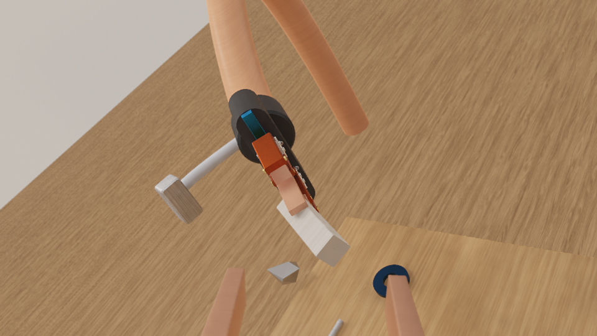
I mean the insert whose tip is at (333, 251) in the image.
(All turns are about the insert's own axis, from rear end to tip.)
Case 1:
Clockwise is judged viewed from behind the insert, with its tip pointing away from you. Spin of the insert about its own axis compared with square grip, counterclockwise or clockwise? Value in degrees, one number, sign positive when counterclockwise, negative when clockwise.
-17
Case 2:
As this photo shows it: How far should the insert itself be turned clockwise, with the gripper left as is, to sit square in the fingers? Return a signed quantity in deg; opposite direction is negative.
17
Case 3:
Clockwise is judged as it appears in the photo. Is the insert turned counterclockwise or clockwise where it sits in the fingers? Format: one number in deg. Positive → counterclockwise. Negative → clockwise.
17
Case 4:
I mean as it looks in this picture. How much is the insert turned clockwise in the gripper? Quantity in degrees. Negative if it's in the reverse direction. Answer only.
-17
